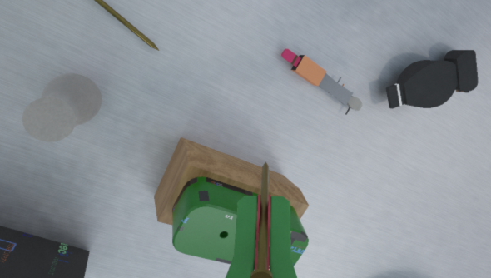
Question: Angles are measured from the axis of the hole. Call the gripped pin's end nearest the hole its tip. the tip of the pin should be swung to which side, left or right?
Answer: left
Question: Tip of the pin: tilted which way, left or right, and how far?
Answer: 14° to the right
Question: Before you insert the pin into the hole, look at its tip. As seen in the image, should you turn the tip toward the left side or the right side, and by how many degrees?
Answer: The left side, 14 degrees
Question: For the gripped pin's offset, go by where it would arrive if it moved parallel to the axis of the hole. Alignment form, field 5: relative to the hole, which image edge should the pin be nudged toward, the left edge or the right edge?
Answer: Left edge
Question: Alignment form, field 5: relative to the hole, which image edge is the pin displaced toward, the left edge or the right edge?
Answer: Right edge
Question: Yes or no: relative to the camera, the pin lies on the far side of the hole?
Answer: No
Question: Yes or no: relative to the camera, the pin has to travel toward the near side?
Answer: No
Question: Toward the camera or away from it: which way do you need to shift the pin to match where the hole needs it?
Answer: Away
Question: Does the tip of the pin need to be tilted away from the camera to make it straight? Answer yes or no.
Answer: no
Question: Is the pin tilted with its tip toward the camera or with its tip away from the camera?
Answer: It's tilted 3° with its tip away from the camera.
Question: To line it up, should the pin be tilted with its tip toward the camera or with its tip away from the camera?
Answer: Tilt it 3° with its tip toward the camera.
